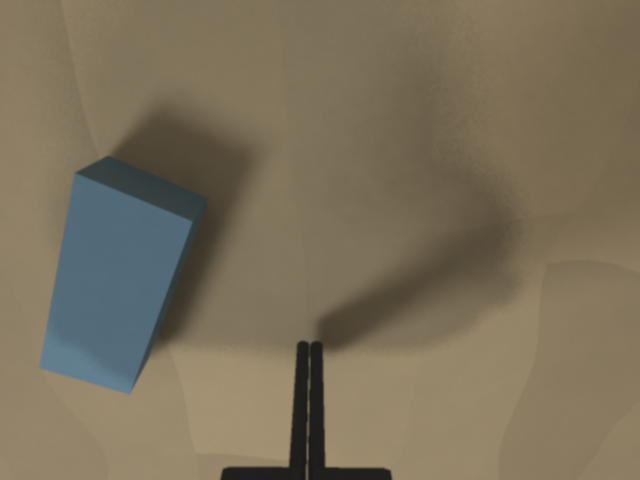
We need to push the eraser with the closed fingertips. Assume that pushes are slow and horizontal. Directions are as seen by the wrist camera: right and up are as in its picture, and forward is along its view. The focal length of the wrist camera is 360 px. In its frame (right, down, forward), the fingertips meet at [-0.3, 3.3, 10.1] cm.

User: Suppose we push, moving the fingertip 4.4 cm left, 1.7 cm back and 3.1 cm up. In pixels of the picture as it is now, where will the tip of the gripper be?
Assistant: [118, 250]

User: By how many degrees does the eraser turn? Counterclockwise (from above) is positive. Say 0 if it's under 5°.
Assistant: 32

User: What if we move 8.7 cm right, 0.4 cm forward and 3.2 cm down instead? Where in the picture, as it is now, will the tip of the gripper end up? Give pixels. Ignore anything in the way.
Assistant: [607, 463]
